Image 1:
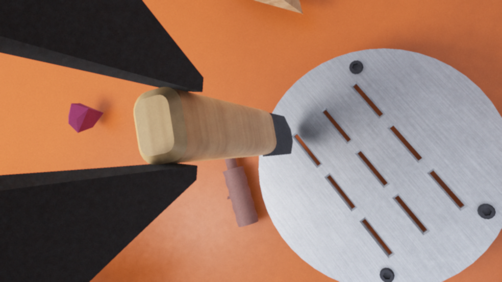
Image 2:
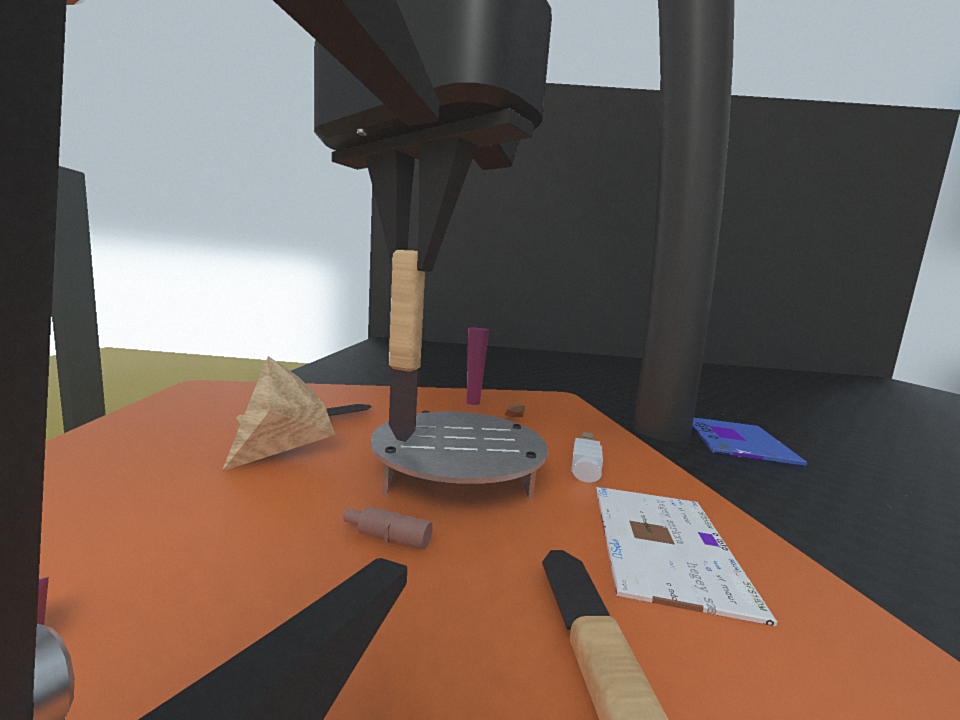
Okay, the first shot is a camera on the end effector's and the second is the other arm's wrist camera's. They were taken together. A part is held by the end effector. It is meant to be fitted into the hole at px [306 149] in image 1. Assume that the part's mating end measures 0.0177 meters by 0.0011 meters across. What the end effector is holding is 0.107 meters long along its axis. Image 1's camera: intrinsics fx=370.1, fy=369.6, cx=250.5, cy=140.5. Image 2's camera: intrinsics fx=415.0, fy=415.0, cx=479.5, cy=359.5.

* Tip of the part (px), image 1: (291, 135)
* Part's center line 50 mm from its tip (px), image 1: (253, 132)
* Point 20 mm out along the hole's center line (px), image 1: (296, 150)
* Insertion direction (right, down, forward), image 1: [0.38, 0.01, 0.93]
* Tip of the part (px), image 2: (401, 440)
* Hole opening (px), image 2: (417, 447)
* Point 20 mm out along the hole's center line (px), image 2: (419, 414)
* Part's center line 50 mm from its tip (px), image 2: (405, 356)
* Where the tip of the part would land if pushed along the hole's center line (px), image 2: (401, 447)
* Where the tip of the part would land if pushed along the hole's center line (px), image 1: (293, 135)
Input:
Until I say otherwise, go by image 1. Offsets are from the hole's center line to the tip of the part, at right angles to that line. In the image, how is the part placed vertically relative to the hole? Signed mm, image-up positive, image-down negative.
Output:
+7 mm
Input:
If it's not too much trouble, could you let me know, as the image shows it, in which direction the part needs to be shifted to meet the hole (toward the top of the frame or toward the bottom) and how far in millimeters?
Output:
Toward the bottom of the frame, 7 mm
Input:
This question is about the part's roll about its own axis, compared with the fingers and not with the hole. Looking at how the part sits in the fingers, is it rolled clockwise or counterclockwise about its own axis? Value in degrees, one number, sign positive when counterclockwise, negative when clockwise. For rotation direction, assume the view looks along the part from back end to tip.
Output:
15
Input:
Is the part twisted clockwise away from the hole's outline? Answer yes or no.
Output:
Yes
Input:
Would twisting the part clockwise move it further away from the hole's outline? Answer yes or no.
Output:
Yes
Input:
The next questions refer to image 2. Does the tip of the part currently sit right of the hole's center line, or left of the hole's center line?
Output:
Left
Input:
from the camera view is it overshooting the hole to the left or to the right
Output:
to the left
